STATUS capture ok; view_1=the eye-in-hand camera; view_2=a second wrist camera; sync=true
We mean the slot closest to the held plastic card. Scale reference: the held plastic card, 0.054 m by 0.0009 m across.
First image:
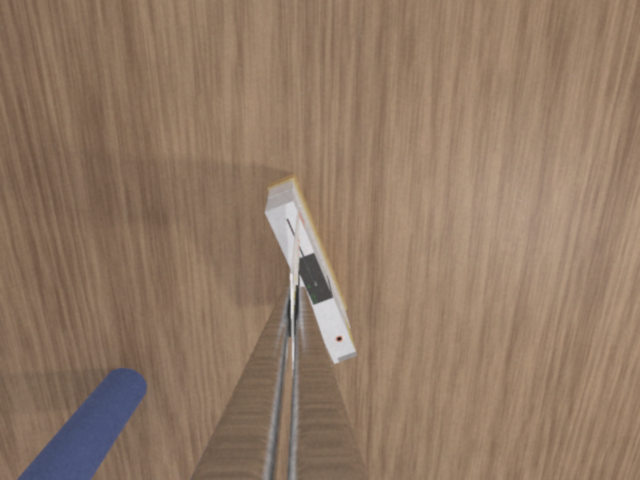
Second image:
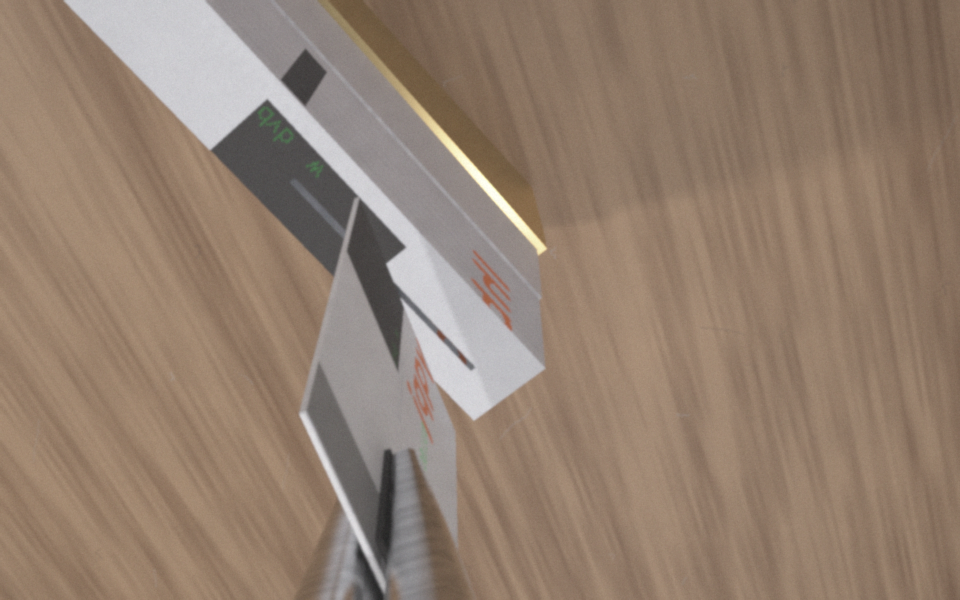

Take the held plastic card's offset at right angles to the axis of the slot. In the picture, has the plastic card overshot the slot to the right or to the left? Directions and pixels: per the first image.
It has overshot to the left.
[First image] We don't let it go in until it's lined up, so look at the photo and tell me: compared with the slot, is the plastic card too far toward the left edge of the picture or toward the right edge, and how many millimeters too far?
Toward the left edge, 2.2 mm
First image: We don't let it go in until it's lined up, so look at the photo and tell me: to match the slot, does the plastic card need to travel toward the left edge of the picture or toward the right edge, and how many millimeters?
Toward the right edge, 2.2 mm
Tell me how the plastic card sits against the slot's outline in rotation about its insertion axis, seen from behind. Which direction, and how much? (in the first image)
Clockwise, 21 degrees
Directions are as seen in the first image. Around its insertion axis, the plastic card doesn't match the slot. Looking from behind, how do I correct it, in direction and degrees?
Counter-clockwise by 21°
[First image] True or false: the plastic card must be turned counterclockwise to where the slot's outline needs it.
True
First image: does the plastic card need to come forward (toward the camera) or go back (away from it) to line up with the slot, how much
back, 7.1 mm
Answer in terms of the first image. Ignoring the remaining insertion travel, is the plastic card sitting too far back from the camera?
No.
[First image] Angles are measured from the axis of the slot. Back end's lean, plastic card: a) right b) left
b
